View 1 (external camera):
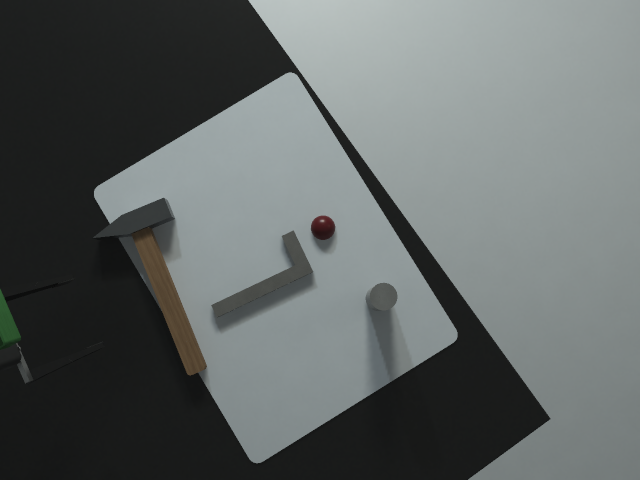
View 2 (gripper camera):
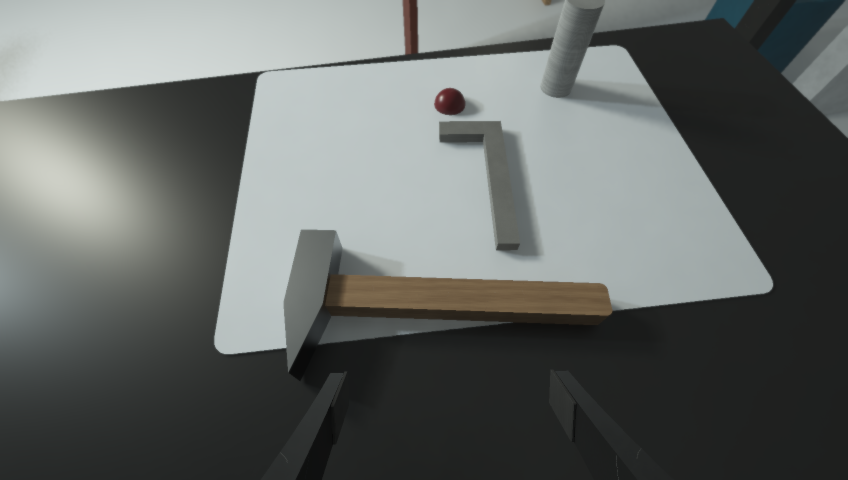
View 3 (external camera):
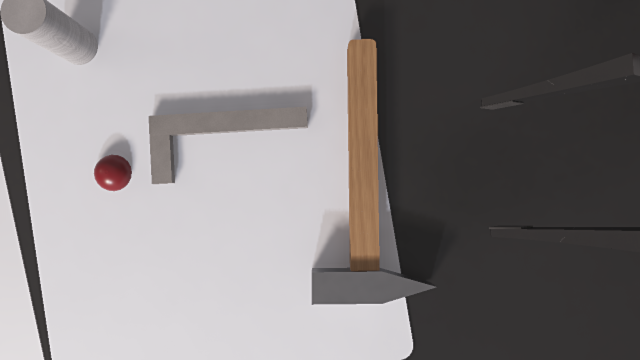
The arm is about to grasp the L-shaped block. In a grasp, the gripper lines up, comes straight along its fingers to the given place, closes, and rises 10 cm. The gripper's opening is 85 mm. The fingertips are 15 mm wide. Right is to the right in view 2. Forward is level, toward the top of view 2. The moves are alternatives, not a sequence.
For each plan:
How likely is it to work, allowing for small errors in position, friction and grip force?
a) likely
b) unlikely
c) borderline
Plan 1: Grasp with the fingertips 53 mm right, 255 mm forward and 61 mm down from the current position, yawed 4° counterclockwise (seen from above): b
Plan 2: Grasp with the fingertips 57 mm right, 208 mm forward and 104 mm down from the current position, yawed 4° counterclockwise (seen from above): c
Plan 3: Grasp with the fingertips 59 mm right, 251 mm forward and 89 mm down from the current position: b
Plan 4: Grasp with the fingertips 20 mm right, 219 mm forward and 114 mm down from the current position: b
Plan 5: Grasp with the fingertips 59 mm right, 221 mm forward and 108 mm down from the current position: a
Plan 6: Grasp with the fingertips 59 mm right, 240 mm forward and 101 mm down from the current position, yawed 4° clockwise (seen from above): b
